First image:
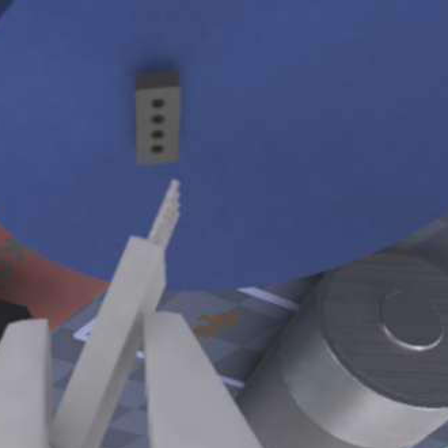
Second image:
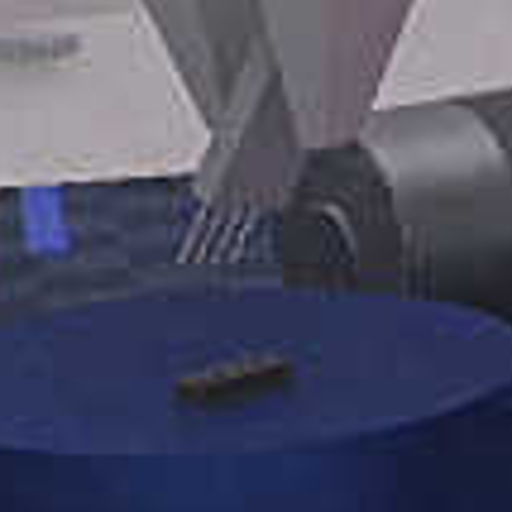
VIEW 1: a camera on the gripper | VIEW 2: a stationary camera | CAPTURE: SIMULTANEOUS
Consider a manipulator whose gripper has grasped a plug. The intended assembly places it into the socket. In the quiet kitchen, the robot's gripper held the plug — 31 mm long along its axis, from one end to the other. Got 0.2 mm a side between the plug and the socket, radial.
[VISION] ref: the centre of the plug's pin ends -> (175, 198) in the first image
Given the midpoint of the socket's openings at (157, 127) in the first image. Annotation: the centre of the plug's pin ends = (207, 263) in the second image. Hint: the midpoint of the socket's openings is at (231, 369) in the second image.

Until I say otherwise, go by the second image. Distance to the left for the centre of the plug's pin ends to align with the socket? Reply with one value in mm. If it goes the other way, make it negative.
-1.8

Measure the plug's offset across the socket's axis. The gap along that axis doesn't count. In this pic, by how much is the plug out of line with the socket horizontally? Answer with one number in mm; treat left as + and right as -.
+1.8 mm

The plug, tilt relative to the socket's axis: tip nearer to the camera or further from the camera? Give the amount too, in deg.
Further, 11 deg

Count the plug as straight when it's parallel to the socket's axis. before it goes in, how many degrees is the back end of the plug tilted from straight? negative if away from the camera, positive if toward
+11°

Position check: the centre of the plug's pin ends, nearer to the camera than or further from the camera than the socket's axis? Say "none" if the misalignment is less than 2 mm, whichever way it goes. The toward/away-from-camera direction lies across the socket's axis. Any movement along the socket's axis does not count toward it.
none

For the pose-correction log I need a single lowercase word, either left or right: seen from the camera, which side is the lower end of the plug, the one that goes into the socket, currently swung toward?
left

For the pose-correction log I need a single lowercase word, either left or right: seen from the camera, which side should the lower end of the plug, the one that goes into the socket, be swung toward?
right

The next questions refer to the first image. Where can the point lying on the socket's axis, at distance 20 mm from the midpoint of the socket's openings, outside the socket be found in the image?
(172, 269)

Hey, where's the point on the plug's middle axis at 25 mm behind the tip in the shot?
(88, 407)

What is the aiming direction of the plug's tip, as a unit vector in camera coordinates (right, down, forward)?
[0.40, -0.89, 0.21]

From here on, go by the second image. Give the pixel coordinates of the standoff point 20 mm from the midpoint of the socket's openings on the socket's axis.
(218, 184)

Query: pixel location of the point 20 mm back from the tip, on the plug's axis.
(282, 98)

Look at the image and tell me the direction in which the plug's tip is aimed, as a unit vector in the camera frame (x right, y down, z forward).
[-0.41, 0.82, 0.40]

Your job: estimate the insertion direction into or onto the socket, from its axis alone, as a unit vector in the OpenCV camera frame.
[0.05, 0.95, 0.29]

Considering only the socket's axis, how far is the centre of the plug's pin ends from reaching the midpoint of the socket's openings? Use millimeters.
11.7 mm

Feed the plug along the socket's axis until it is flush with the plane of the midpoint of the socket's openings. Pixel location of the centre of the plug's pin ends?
(214, 371)

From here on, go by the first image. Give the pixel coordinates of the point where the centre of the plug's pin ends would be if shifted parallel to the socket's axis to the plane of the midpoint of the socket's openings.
(166, 118)

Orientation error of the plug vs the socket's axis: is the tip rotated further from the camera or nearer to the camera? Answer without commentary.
Nearer
